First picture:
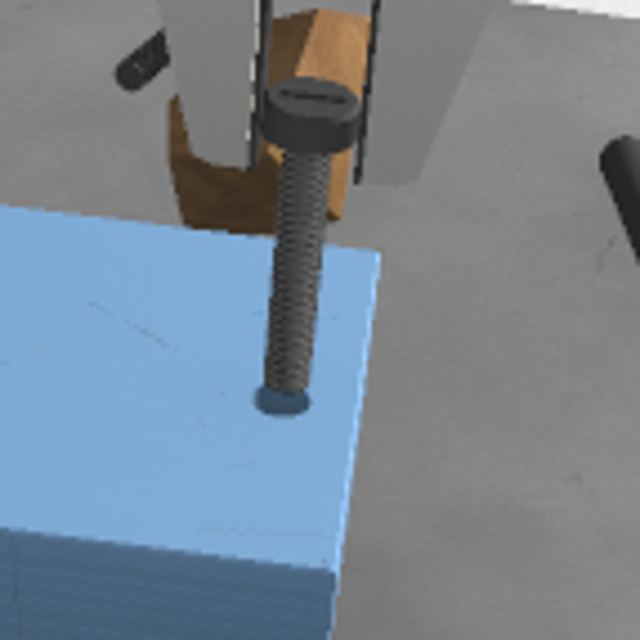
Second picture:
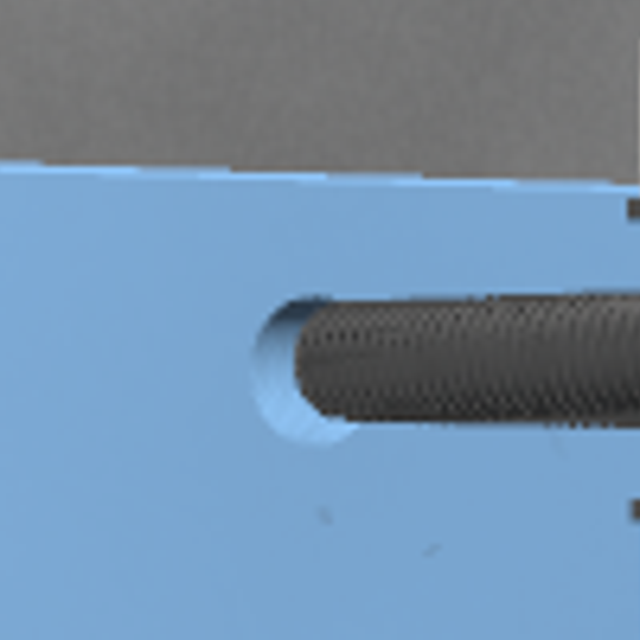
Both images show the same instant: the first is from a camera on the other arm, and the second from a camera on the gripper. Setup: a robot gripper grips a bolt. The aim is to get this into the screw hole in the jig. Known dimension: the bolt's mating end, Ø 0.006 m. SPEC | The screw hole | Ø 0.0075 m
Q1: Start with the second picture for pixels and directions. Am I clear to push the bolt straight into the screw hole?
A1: Yes. It's lined up and straight, so guide it straight in.
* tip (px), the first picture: (286, 381)
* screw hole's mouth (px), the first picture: (280, 400)
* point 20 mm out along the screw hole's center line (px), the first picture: (293, 260)
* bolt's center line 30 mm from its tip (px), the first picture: (306, 164)
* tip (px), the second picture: (341, 361)
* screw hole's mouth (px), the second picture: (315, 371)
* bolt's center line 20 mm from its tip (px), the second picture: (584, 359)
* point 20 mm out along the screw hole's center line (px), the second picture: (552, 370)
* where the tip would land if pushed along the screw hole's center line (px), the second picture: (312, 361)
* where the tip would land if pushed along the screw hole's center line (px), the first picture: (284, 399)
